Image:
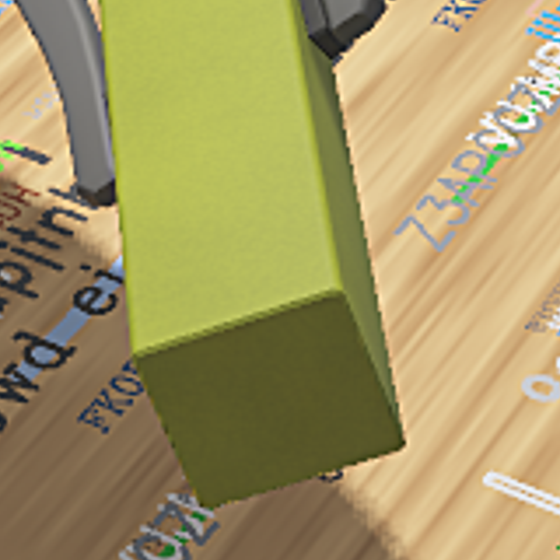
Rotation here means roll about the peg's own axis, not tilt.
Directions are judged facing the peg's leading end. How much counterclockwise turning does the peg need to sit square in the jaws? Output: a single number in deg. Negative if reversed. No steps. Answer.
19
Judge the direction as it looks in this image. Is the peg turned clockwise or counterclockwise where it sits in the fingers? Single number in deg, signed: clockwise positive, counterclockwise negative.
19
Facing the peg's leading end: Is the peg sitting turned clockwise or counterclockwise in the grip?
Clockwise
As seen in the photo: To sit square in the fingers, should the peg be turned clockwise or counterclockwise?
Counterclockwise
